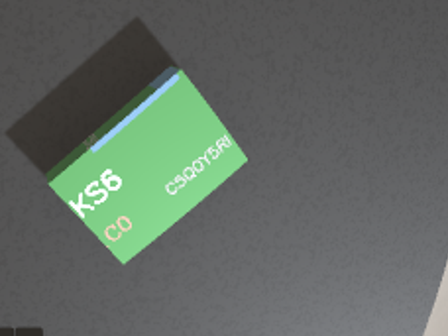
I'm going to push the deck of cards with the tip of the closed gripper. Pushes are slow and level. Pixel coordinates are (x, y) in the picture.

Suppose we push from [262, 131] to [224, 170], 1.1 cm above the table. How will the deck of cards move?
It slides, and turns clockwise by about 15° (seen from above).
